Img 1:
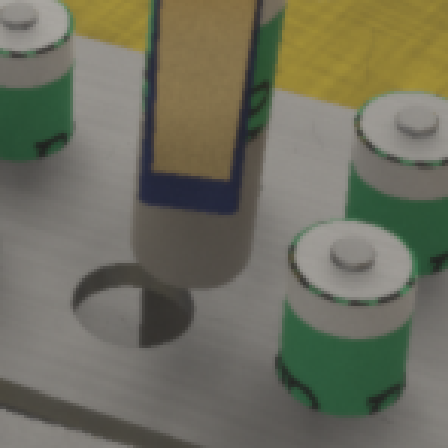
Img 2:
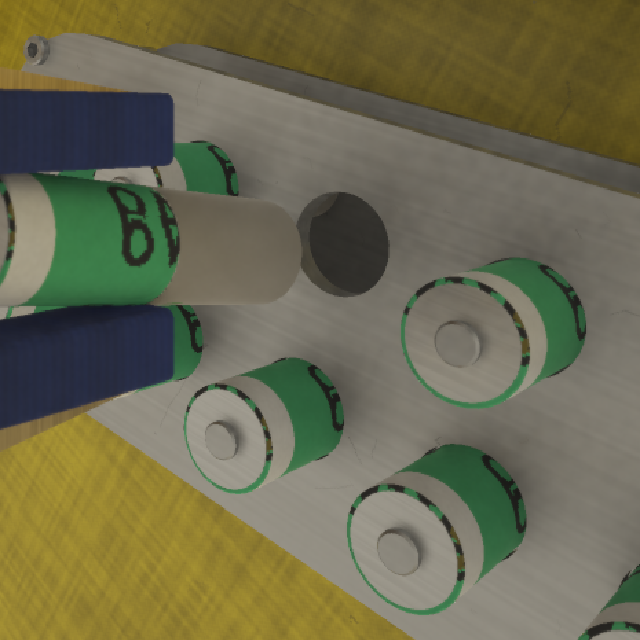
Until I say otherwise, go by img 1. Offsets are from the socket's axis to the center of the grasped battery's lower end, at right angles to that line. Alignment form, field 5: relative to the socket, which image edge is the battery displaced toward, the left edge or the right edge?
Right edge
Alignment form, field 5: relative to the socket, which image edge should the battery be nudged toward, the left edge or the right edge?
Left edge
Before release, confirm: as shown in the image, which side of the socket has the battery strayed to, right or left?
Right
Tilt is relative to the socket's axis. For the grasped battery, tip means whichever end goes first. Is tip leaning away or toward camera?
away
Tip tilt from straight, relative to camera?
7.5° away from the camera.
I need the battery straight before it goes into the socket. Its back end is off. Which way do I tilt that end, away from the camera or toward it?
Away from the camera.
